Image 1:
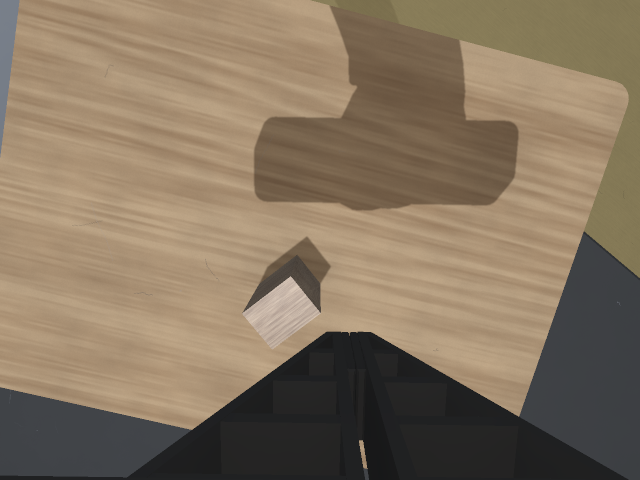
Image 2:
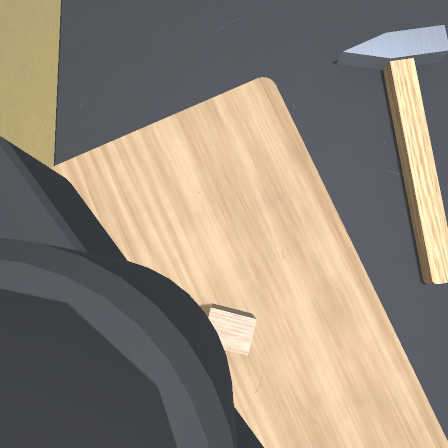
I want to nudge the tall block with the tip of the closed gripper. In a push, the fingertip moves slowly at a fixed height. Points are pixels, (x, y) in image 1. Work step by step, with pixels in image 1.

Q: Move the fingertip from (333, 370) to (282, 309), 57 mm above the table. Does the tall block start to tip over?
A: Center of mass: (286, 296)
The push is 57 mm up, and the edge of the base is 14 mm past the center of mass.
Tipping takes table friction over about 0.2, and most tables have more.
Answer: Yes
